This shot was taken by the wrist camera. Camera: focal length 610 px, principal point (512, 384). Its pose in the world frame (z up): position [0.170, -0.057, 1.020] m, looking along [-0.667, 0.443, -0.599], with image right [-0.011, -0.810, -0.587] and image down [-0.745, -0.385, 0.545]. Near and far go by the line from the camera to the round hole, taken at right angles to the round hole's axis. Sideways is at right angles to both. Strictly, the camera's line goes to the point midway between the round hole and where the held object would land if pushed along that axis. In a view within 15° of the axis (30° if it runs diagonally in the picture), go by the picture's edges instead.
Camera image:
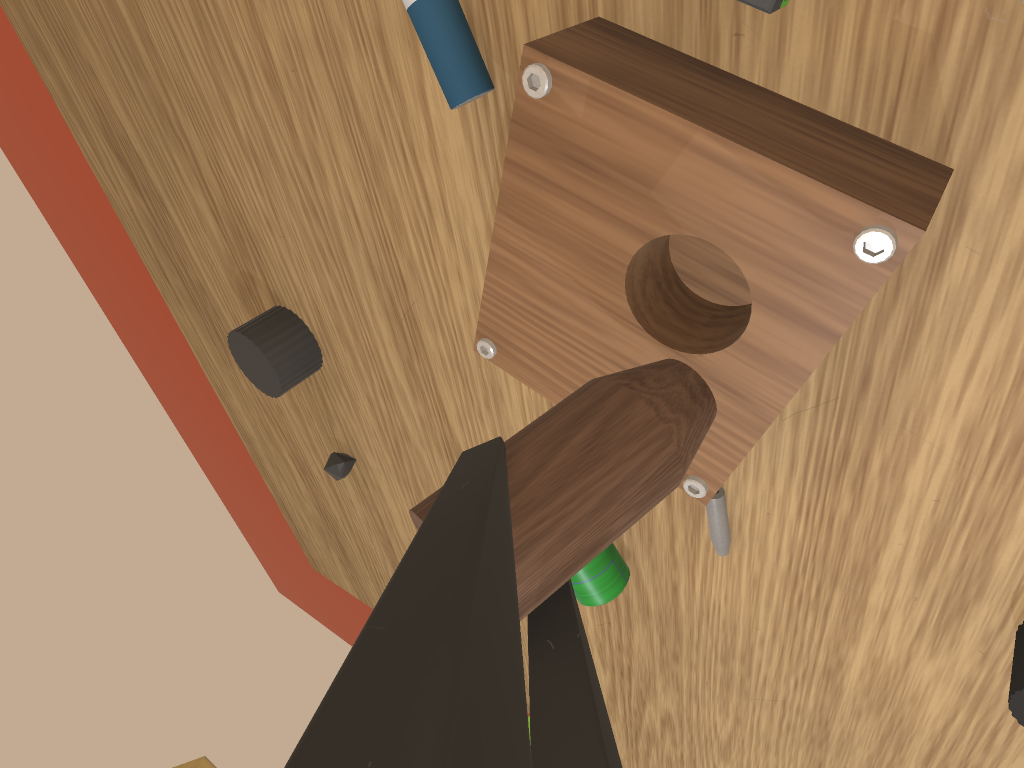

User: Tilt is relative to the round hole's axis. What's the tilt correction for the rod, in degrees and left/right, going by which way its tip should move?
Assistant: 12° left
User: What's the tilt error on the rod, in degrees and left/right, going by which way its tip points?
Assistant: 12° right
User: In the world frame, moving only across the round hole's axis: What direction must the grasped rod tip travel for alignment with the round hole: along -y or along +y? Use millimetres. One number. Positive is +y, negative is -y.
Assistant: 9
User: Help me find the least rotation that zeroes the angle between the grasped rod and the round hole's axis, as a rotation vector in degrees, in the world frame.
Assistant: [16, 10, 0]
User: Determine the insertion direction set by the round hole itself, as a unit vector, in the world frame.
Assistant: [0.00, 0.00, -1.00]
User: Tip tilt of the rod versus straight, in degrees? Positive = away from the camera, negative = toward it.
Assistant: -15°
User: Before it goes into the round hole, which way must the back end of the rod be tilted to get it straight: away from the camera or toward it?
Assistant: The back end must be tilted 15° toward the camera.
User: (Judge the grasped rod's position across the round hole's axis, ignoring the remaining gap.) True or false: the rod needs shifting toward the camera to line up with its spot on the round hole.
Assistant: True
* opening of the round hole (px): (684, 297)
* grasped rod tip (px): (685, 391)
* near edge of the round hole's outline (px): (720, 249)
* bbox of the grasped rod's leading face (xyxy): [656, 358, 716, 424]
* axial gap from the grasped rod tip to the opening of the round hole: 13 mm
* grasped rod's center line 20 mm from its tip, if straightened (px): (645, 444)
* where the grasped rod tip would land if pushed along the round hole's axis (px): (708, 361)
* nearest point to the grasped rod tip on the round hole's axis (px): (659, 325)
